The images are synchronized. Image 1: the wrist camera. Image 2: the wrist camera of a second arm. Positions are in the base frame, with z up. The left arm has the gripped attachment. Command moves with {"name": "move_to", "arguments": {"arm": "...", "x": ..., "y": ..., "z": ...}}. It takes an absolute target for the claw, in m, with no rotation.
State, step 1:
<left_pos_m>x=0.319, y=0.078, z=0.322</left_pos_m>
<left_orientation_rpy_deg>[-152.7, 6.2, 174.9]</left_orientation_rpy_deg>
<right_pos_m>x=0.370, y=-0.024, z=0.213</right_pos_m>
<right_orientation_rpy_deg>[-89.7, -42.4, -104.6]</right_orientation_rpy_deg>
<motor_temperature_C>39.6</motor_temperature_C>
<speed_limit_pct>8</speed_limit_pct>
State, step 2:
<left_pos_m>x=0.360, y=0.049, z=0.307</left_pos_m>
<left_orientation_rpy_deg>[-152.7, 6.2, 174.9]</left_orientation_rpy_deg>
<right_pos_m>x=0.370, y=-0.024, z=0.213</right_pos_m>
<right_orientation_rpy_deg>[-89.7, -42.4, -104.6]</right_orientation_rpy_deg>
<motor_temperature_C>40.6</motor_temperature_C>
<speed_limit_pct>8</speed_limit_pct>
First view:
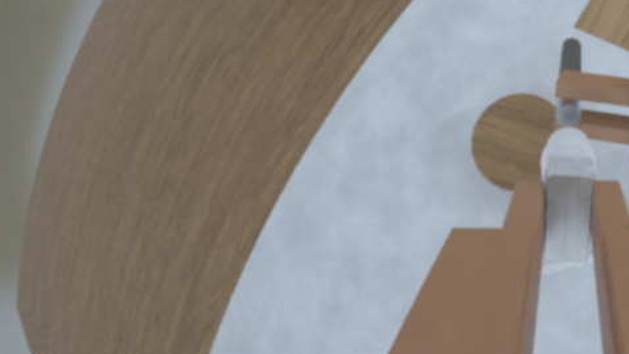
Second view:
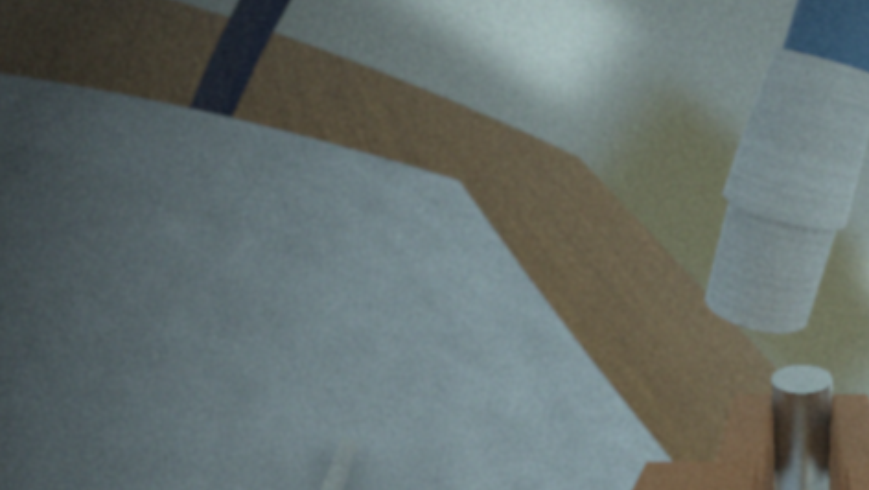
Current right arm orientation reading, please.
[-89.7, -42.4, -104.6]
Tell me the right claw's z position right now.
0.213 m
